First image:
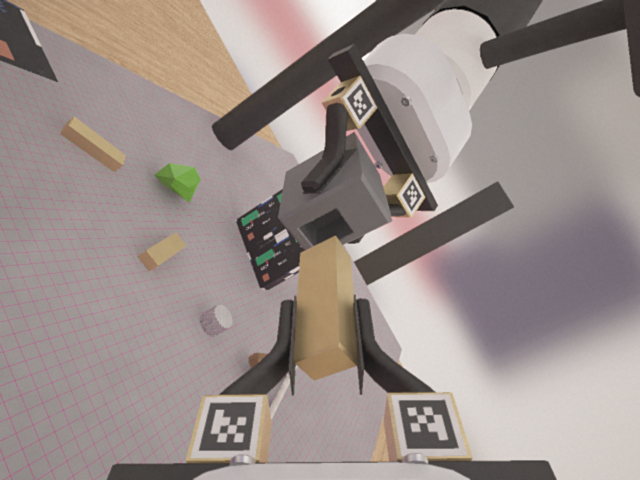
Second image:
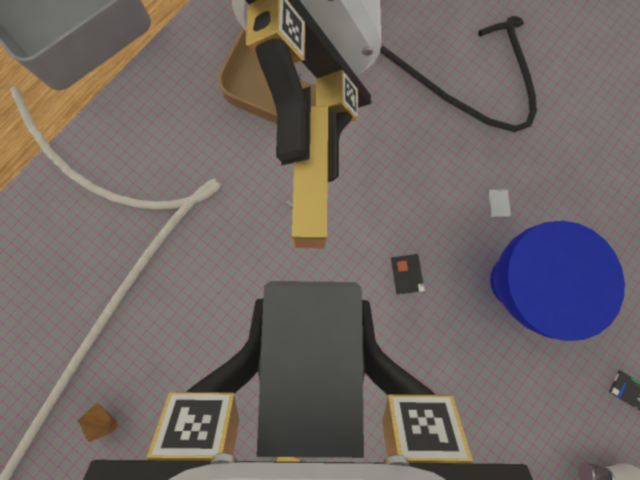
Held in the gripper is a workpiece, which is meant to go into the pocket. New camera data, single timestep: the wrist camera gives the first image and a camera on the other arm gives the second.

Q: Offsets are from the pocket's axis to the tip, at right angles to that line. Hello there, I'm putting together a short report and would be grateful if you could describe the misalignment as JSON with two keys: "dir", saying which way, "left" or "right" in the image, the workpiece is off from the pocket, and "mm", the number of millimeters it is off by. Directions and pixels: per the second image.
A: {"dir": "right", "mm": 0.6}
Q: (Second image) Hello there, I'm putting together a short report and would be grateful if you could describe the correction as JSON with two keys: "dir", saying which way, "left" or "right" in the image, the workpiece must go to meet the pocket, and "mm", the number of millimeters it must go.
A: {"dir": "left", "mm": 0.6}
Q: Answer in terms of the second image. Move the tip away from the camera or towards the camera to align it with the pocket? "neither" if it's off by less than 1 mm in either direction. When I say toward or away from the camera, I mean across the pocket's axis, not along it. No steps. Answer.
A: neither
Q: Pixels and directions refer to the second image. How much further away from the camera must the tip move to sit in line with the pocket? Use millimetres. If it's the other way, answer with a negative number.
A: 0.0
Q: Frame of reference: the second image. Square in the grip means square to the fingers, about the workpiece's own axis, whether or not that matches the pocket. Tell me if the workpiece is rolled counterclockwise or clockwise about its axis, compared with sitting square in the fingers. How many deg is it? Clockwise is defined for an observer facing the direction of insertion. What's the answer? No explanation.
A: counterclockwise, 31 degrees
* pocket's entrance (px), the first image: (326, 231)
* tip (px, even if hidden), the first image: (325, 253)
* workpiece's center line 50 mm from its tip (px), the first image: (325, 356)
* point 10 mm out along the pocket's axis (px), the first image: (326, 244)
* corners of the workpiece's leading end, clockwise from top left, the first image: (303, 252), (334, 236), (348, 254), (317, 269)
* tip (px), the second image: (309, 244)
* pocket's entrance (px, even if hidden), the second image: (307, 289)
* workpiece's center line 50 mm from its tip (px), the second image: (311, 122)
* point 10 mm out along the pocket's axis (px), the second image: (307, 261)
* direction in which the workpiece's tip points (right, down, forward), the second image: [-0.01, 0.97, -0.23]
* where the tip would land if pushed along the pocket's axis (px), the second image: (308, 289)
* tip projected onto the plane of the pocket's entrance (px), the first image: (325, 230)
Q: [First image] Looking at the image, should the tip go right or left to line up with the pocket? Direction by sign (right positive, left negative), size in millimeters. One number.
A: 0.3
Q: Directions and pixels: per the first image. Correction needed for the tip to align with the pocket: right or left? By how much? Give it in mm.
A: right, 0.3 mm
